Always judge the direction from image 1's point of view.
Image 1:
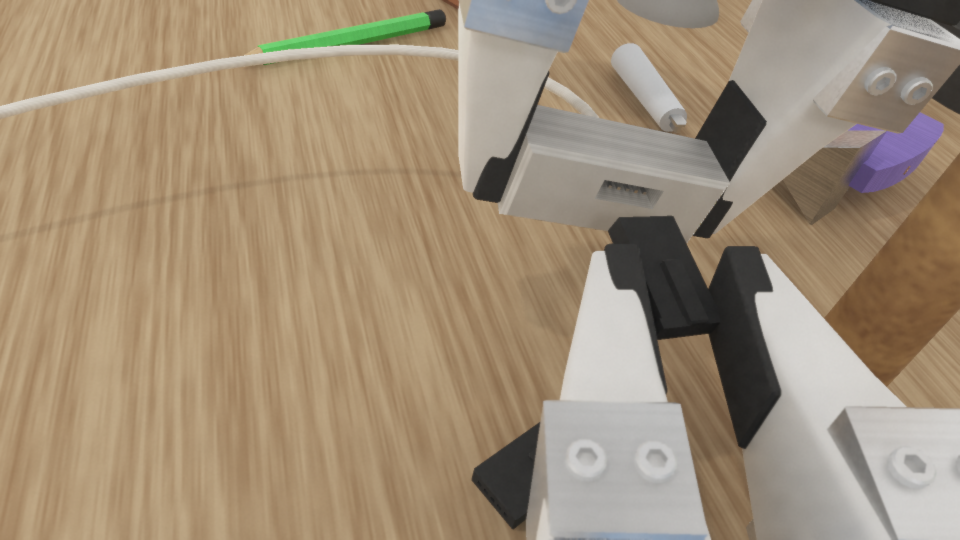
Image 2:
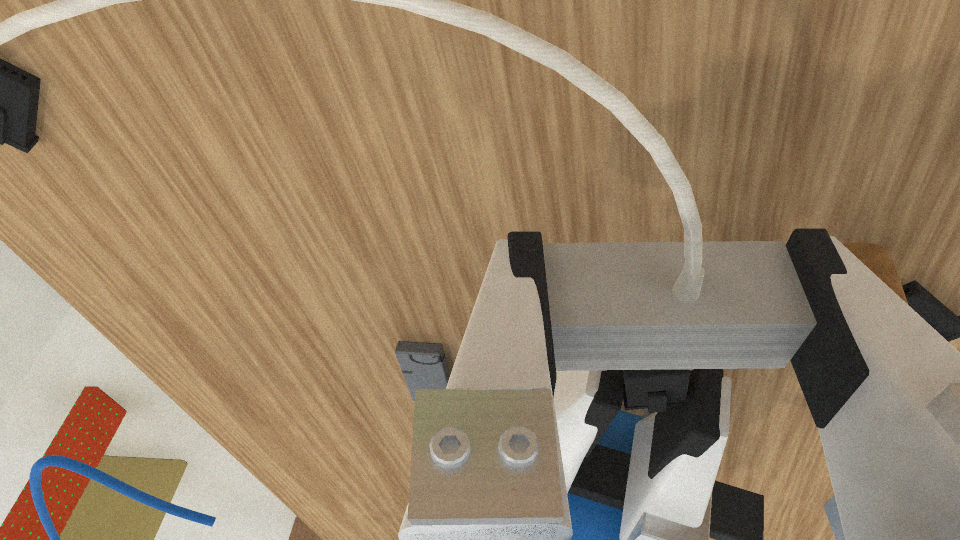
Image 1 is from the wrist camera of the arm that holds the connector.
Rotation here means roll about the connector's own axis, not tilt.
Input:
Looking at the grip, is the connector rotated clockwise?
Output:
Yes
